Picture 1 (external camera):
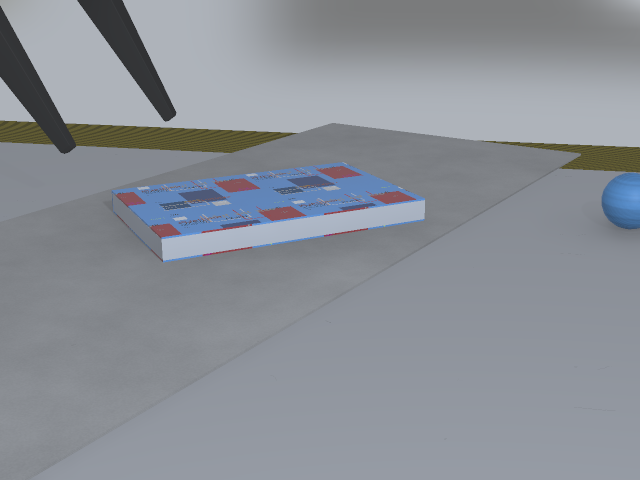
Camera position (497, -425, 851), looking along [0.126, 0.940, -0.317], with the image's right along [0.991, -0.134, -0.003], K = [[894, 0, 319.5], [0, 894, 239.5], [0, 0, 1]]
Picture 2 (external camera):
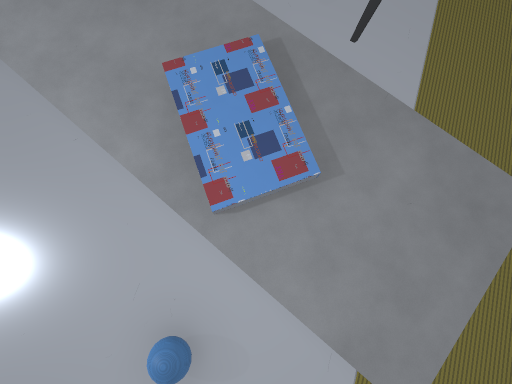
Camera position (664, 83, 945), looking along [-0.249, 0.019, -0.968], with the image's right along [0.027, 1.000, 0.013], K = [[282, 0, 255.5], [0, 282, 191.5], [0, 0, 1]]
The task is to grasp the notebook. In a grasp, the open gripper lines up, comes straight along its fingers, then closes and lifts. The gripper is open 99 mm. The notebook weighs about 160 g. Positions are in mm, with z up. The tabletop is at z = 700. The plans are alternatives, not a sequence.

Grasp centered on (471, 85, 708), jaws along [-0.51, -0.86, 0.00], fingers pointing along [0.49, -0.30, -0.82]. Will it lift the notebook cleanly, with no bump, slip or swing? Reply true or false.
false

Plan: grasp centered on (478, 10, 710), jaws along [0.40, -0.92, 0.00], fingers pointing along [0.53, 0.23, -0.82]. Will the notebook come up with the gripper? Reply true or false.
false
